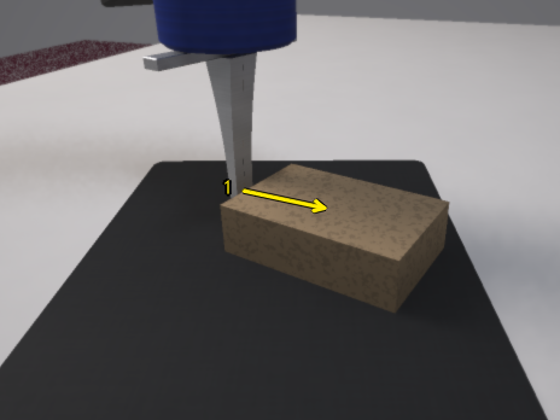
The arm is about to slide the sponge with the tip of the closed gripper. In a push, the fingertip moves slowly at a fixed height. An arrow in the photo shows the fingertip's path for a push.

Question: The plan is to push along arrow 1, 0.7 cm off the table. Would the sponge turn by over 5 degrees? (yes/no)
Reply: yes

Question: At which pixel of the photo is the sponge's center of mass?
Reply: (335, 226)

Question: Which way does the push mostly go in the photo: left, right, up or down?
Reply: right
